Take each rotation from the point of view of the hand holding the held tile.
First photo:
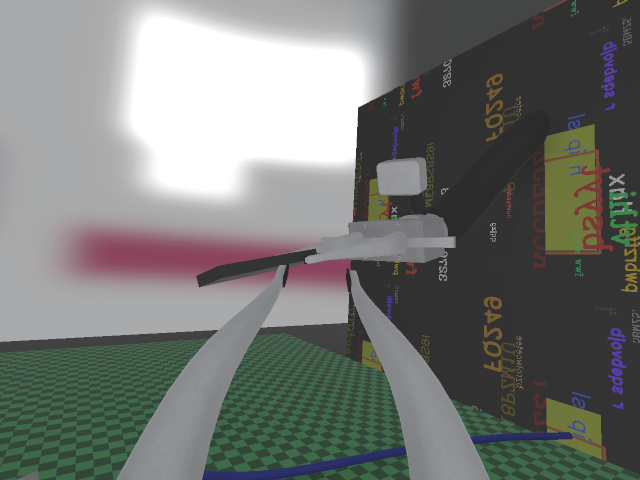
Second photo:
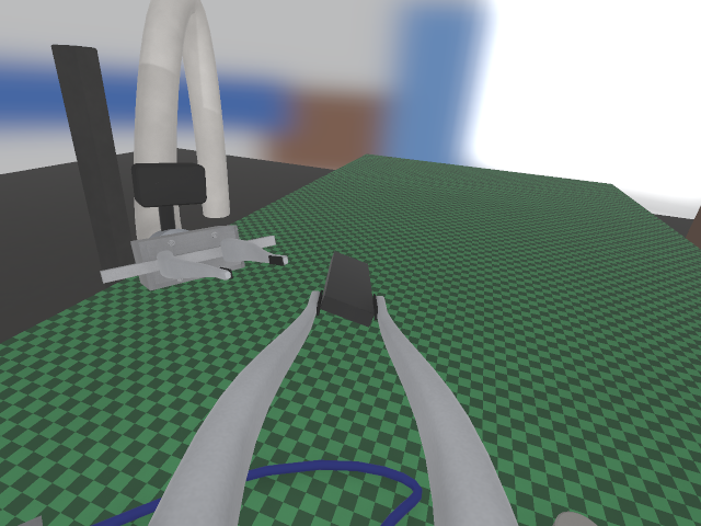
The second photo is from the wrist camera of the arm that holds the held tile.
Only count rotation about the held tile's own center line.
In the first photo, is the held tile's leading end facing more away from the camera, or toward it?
Toward

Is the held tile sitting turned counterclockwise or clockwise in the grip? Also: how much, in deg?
Clockwise, 17 degrees
